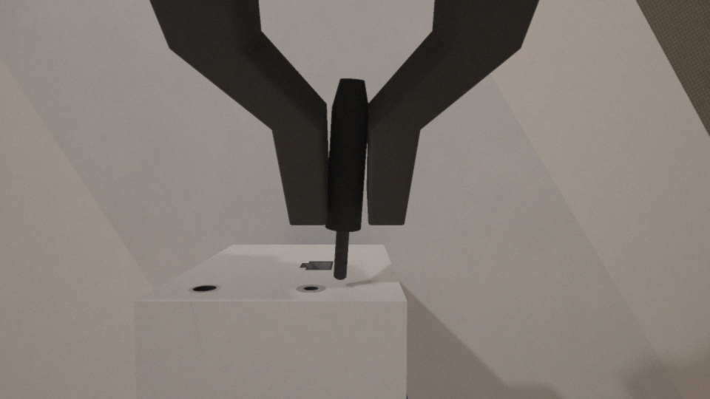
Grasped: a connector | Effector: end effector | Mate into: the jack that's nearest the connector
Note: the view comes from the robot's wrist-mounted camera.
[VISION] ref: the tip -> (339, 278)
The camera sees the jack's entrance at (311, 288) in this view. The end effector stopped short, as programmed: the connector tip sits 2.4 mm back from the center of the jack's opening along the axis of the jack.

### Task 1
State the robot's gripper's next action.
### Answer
Swing the connector's rear end 3° to the left and 7° away from the viewer, pivoting on its tip. Move the connector 8 mm to the left and 1 mm toward the viewer. Then slide it straight in.
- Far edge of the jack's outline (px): (311, 286)
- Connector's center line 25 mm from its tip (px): (345, 186)
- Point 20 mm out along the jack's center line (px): (310, 213)
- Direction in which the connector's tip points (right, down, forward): [-0.07, 0.98, 0.17]
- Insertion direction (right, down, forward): [0.00, 1.00, 0.06]
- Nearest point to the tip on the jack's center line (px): (311, 279)
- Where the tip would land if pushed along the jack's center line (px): (339, 287)
